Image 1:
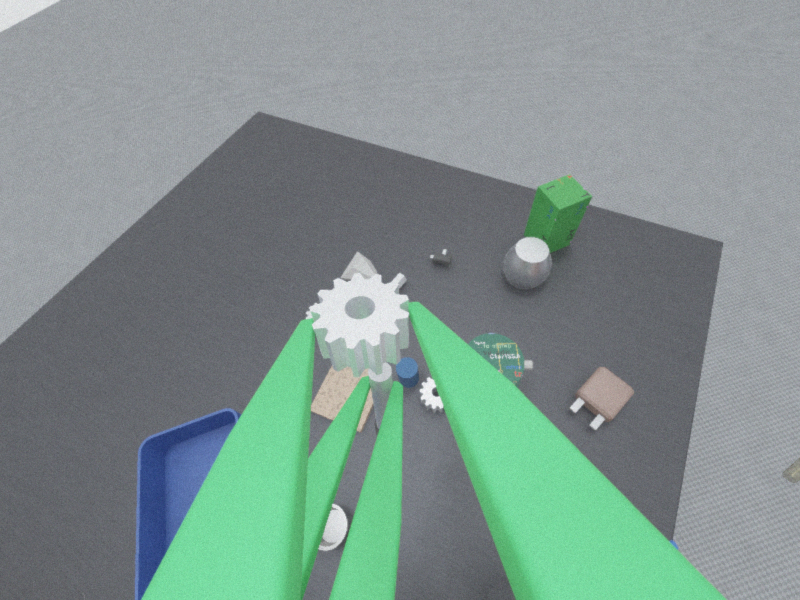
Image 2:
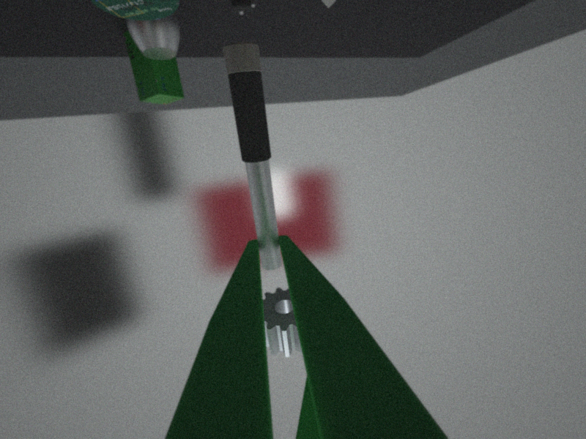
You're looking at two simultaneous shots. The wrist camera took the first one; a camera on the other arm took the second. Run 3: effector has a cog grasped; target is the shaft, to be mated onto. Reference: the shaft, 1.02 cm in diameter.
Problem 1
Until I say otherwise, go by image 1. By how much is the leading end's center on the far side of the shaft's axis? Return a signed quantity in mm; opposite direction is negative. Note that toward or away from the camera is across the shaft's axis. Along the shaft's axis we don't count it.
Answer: -0.6
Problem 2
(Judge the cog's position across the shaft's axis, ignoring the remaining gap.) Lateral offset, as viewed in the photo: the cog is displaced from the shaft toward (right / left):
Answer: Left
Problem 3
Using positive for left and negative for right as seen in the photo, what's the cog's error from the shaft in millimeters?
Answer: +4.1 mm
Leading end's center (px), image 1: (364, 337)
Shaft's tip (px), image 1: (379, 371)
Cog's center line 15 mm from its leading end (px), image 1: (360, 312)
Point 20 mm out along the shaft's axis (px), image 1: (376, 344)
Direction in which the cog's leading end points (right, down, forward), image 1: [0.02, 0.67, 0.74]
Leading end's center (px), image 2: (284, 306)
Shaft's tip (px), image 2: (271, 264)
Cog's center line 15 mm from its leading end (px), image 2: (287, 327)
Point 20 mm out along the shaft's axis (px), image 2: (276, 296)
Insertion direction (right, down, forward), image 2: [-0.09, -0.91, -0.40]
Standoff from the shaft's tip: 26.0 mm
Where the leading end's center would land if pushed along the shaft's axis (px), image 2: (279, 265)
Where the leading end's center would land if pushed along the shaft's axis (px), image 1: (370, 373)
